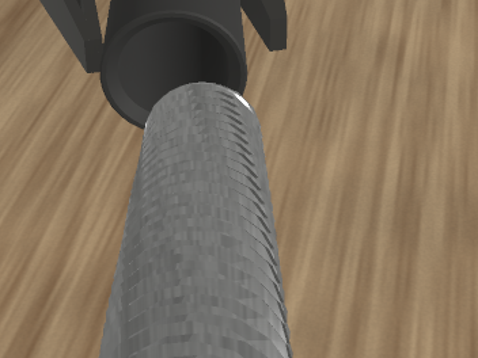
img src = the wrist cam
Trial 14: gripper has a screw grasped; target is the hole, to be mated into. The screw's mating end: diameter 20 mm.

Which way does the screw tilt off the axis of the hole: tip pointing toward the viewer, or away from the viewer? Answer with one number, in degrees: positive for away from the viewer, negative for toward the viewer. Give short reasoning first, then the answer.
If it were straight, the screw would be seen about 36° from end-on
It's seen about 22° from end-on
Its tail end leans 36 - 22 = 14° toward the viewer, so its tip points away from the viewer
Answer: 14

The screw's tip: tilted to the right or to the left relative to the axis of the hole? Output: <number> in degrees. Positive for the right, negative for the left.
1

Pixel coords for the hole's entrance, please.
(173, 76)

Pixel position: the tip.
(202, 135)

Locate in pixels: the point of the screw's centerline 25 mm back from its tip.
(200, 201)

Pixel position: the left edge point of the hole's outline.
(117, 76)

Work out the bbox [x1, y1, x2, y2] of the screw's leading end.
[148, 84, 256, 184]

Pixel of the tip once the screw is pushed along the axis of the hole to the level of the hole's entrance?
(201, 76)

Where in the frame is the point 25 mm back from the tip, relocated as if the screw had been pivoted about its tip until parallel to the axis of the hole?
(204, 237)

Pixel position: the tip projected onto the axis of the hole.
(172, 135)
